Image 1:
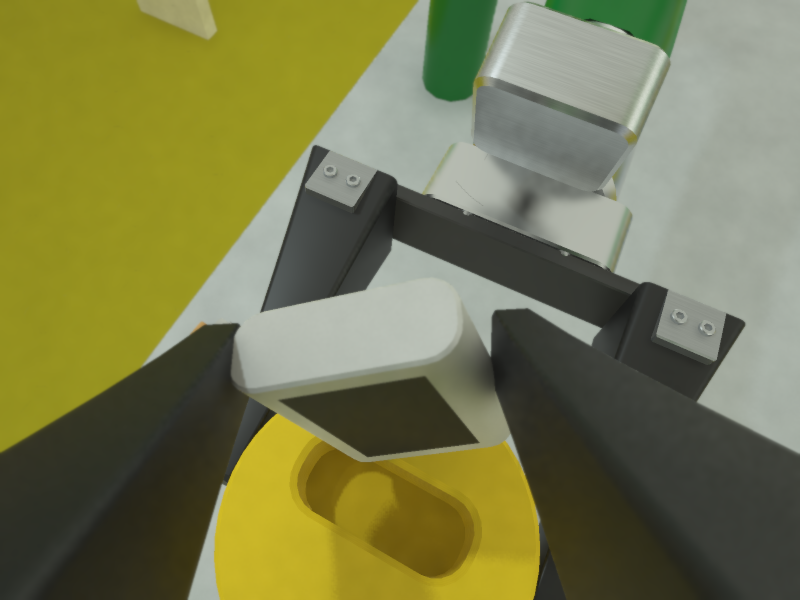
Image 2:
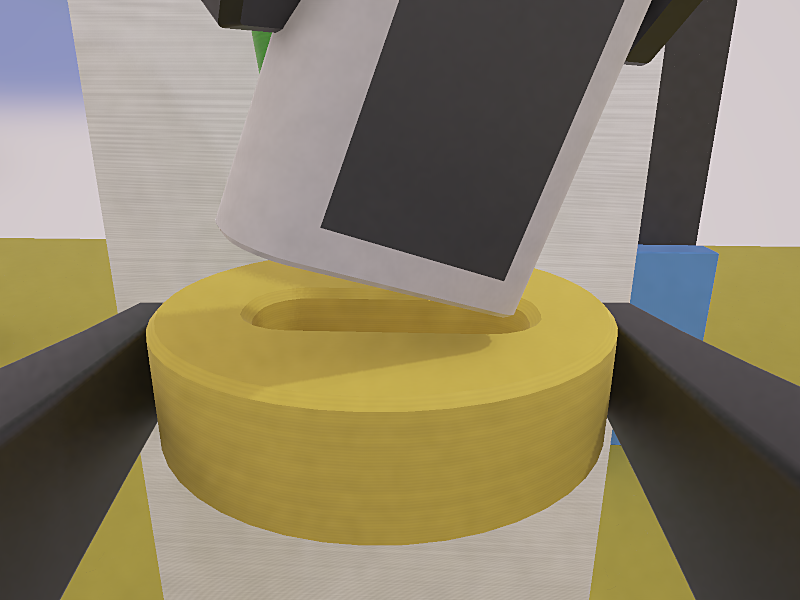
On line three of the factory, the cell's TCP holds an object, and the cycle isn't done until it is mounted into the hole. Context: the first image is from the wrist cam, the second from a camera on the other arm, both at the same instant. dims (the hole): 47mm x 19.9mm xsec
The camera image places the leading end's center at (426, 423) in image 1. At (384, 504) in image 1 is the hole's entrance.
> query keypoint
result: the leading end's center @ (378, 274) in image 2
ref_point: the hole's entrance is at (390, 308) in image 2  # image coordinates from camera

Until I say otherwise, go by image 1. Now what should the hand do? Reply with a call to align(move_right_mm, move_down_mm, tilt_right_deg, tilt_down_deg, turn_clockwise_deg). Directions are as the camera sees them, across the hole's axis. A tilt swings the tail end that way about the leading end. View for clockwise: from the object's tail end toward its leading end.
align(-10.0, 17.8, 20, 5, 31)
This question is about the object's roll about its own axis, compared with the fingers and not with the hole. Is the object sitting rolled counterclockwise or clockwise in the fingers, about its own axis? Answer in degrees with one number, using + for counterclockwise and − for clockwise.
-1
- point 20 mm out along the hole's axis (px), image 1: (384, 496)
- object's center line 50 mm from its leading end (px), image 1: (343, 340)
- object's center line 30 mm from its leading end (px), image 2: (465, 44)
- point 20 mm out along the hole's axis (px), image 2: (390, 190)
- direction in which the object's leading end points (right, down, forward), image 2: [-0.35, 0.91, 0.21]
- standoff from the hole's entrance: 11.5 mm
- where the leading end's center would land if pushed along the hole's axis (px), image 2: (379, 355)
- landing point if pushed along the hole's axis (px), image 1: (423, 432)
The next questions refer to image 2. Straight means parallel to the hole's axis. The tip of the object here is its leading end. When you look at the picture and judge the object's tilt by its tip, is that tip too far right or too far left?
The tip is too far left.
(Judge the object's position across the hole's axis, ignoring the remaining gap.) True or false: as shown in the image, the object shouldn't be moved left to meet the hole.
True
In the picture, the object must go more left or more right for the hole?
More right
